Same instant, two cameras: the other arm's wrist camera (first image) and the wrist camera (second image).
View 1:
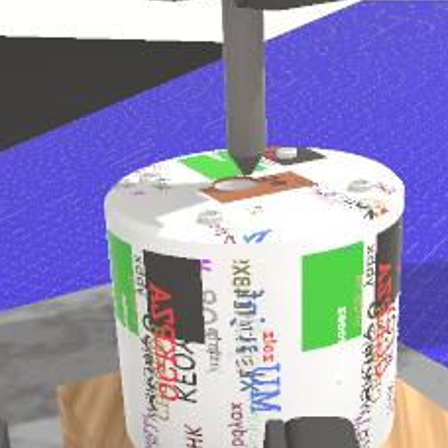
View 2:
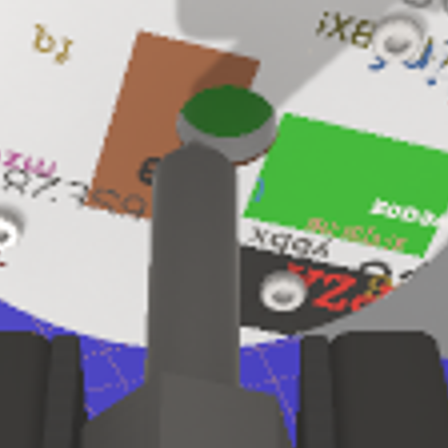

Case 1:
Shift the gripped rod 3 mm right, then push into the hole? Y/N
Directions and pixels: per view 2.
Yes. It's already straight, so go ahead.
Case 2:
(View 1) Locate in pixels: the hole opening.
(235, 183)
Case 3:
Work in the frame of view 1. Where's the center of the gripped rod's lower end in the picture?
(247, 174)
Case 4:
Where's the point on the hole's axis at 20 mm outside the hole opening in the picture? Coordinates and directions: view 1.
(231, 76)
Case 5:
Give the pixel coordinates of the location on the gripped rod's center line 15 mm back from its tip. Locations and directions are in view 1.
(245, 94)
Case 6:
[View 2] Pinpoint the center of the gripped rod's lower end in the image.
(195, 146)
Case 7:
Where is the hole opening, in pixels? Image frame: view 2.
(227, 127)
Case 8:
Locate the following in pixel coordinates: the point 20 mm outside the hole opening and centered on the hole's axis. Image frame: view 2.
(228, 283)
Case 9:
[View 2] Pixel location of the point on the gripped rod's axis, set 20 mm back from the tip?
(193, 306)
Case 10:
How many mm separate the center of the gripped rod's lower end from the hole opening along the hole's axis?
2 mm
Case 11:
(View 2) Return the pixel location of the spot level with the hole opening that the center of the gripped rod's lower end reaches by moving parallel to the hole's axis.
(196, 132)
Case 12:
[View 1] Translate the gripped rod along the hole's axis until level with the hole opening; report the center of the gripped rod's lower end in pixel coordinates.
(247, 184)
